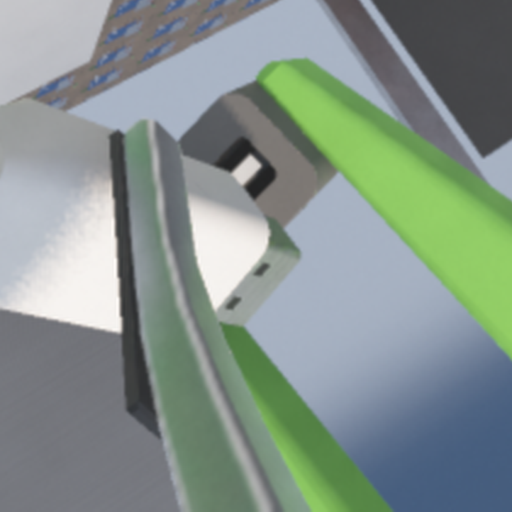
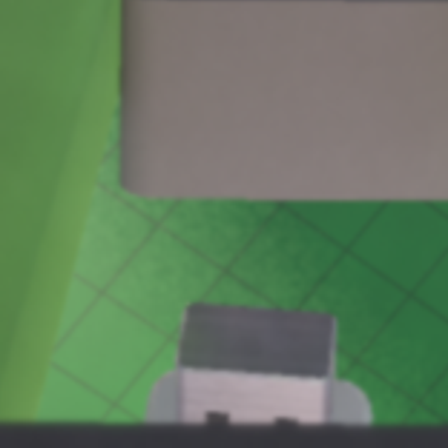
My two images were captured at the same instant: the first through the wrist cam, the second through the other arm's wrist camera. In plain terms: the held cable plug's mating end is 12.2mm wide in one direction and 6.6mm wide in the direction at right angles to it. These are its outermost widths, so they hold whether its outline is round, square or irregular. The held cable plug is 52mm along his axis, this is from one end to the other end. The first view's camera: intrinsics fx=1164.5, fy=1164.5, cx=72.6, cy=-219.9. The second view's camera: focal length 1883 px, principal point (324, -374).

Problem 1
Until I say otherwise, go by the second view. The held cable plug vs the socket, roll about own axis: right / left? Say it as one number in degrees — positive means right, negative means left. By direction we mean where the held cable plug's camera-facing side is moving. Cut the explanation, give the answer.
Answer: -4

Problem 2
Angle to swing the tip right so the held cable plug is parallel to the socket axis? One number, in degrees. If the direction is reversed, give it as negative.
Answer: 0

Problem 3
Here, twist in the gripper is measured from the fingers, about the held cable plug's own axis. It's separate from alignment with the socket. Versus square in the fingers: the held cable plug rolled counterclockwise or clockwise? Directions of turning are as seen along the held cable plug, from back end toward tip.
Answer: counterclockwise

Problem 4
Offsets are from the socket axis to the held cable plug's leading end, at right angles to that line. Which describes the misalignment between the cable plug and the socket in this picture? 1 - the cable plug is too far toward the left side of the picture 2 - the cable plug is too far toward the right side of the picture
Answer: 2

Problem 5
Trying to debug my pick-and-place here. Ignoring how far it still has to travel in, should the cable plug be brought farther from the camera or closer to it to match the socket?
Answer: Farther

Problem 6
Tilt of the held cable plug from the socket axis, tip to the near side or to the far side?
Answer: near side

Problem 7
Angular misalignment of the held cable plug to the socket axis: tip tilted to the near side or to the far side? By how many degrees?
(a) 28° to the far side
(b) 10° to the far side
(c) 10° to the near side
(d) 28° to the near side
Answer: d
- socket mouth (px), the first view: (229, 186)
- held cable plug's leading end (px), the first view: (258, 272)
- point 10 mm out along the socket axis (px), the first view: (207, 201)
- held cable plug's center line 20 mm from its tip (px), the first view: (157, 243)
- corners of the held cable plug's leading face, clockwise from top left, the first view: (273, 215), (305, 256), (241, 330), (212, 287)
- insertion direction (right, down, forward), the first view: [0.40, 0.12, 0.91]
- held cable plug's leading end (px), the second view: (256, 340)
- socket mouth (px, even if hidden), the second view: (249, 162)
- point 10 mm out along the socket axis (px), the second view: (248, 279)
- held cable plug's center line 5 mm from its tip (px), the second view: (256, 380)
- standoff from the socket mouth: 10.7 mm
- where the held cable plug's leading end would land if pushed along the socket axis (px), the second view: (257, 206)
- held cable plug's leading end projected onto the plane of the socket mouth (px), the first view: (279, 250)

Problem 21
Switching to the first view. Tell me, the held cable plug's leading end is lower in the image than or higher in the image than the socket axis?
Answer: lower

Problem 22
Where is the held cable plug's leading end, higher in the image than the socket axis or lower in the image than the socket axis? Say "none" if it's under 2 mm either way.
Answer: lower
